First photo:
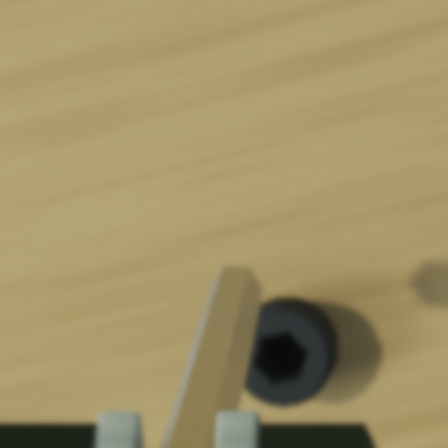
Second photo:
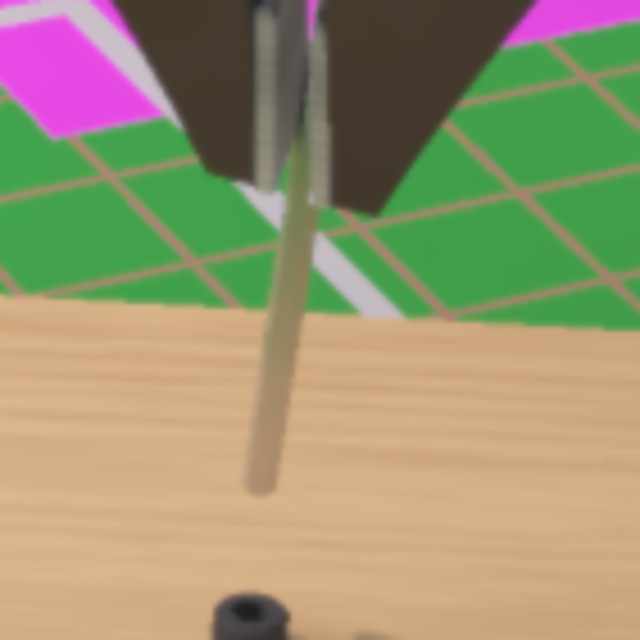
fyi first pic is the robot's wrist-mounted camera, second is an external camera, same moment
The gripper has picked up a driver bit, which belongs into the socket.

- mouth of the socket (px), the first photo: (281, 358)
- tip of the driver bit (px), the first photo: (236, 288)
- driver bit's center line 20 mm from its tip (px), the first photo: (213, 380)
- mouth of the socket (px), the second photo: (251, 610)
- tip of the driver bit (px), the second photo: (258, 488)
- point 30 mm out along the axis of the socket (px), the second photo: (271, 311)
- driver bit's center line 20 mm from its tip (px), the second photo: (287, 300)
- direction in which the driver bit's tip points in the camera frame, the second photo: [-0.17, 0.82, 0.55]
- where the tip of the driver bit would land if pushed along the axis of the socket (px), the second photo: (252, 573)
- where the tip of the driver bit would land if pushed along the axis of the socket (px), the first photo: (257, 266)
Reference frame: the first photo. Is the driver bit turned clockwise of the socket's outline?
Yes.
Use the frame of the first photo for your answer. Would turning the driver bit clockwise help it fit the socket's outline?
No.
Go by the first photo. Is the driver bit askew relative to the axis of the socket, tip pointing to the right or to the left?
left
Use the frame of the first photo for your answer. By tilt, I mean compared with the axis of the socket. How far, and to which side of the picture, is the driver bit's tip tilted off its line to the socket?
5.0° to the left
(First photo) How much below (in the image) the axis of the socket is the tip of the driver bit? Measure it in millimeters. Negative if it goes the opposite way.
-5.8
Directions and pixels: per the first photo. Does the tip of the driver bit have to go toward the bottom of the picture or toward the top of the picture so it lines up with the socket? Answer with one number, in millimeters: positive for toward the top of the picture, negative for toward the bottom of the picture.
-5.8
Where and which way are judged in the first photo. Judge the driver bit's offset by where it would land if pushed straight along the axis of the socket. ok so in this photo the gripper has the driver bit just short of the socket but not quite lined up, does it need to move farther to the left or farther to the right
farther to the right
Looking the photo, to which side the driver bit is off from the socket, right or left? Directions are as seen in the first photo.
Left
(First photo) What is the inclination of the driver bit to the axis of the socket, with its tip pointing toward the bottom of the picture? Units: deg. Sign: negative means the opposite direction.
-3.6
